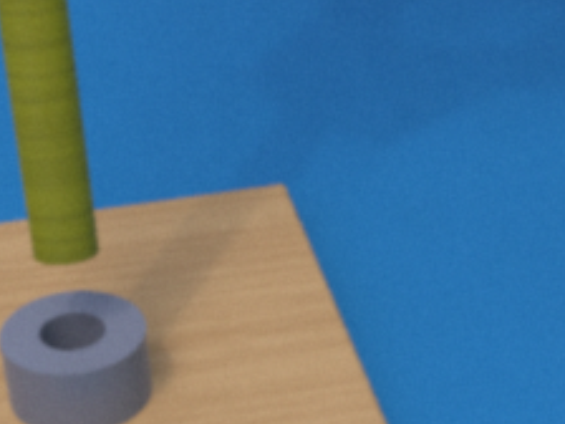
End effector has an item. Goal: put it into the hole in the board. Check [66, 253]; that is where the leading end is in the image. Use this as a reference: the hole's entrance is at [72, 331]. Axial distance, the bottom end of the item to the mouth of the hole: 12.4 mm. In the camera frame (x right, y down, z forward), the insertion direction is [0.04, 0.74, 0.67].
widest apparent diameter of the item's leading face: 66 px
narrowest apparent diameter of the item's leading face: 23 px
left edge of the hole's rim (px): [39, 335]
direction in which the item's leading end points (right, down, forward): [0.07, 0.86, 0.51]
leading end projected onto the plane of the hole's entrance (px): [76, 324]

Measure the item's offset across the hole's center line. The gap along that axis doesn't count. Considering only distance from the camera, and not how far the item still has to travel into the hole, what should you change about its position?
Move it closer to the camera

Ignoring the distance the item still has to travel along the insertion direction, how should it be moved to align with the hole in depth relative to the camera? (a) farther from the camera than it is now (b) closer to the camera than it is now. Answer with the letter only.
b

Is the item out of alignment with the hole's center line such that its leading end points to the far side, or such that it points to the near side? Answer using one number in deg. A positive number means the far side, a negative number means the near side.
-11
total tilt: 11 deg
